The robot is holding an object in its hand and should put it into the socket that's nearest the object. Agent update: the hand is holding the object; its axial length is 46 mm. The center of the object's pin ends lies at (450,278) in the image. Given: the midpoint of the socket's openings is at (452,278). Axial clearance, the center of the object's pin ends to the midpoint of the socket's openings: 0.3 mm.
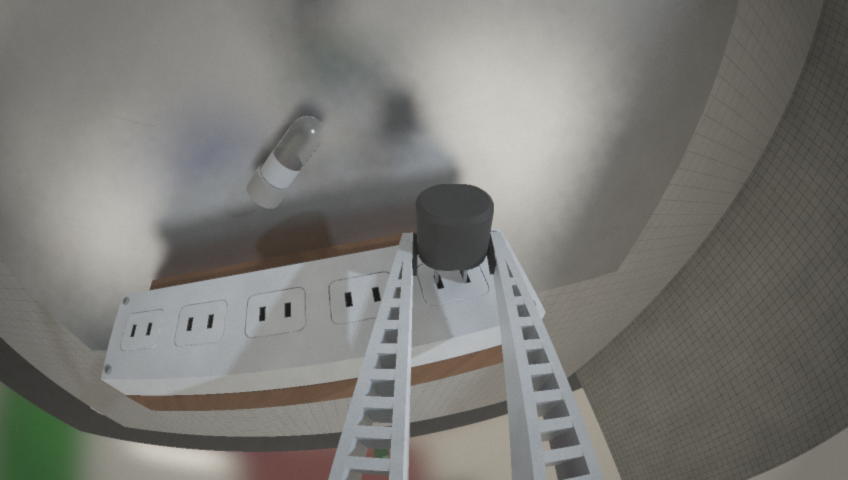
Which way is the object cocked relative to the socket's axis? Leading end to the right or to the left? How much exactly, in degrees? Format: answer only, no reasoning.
1° right
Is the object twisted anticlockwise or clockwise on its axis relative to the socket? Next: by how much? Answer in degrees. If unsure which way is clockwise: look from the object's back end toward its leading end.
14° clockwise
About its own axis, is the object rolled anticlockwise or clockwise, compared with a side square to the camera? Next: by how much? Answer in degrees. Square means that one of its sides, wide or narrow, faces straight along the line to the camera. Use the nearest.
6° anticlockwise
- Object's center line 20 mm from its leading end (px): (452,248)
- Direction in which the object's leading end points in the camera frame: [0.04, 0.70, 0.71]
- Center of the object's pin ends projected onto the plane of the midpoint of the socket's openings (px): (450,278)
